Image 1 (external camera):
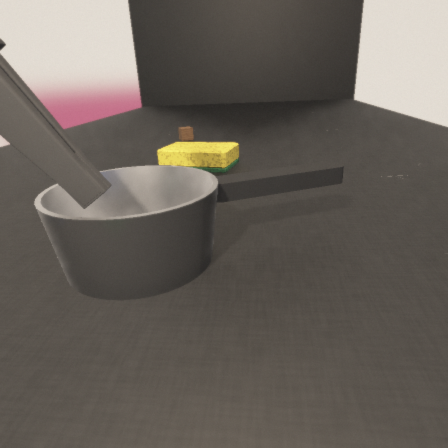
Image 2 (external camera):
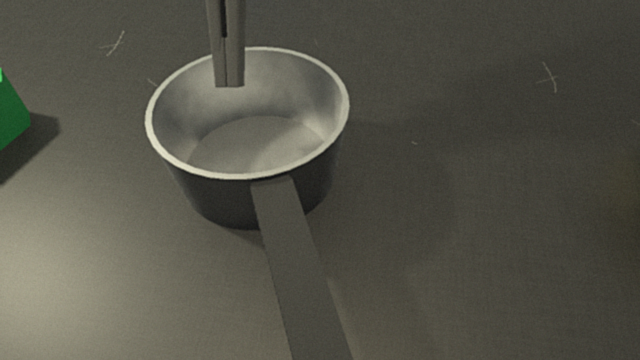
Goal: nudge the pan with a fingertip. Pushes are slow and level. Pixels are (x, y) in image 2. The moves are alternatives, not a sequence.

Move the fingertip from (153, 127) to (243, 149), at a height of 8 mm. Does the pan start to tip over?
No.

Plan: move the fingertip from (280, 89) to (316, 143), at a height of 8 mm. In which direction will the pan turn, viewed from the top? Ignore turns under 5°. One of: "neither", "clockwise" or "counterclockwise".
clockwise

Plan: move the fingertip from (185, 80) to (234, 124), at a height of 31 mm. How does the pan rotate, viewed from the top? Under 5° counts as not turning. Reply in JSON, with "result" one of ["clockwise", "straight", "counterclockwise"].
{"result": "straight"}

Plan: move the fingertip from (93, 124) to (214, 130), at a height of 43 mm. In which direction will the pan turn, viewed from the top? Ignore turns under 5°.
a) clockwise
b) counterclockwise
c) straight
c

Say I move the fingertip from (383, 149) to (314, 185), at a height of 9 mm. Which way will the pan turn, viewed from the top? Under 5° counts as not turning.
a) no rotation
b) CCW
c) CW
c
